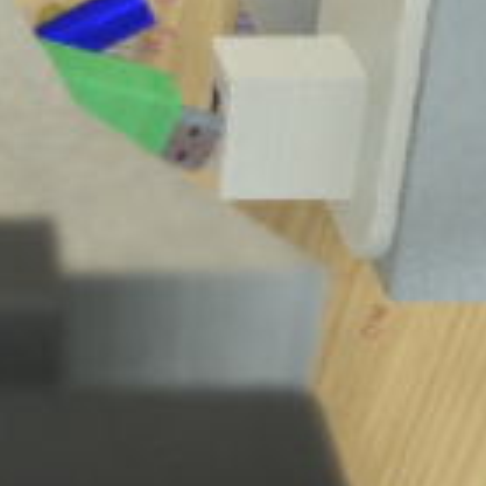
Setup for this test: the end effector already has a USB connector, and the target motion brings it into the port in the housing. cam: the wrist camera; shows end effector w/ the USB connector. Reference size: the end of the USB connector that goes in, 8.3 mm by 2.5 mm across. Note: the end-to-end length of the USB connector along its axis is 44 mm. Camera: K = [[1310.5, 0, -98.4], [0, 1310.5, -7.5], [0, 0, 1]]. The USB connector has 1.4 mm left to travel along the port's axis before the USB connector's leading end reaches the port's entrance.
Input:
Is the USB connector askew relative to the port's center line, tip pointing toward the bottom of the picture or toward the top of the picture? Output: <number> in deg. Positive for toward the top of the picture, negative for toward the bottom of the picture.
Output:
-14

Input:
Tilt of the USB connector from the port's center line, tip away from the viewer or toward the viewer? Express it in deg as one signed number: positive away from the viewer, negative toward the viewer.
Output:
+14

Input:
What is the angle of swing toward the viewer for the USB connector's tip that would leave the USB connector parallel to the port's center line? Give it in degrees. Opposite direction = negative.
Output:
+14

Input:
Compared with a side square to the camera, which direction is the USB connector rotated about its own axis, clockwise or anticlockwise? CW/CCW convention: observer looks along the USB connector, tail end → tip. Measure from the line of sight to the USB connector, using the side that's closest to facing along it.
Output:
clockwise

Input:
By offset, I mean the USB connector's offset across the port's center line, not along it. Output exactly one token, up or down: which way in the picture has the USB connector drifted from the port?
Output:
down

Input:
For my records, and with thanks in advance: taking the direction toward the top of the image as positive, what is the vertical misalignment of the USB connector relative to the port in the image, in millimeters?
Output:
-3.2 mm

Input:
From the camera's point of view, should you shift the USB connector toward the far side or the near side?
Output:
The far side

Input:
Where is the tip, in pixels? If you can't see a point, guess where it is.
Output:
(211,144)

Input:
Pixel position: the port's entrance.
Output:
(214,117)

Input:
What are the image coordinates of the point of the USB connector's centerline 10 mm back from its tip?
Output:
(133,124)

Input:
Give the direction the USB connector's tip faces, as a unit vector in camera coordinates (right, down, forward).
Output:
[0.95, 0.25, 0.17]

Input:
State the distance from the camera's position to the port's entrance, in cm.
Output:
16.5 cm

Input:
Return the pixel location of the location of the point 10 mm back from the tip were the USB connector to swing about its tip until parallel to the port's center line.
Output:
(126,145)

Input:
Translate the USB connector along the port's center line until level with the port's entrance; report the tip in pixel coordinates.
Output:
(223,144)
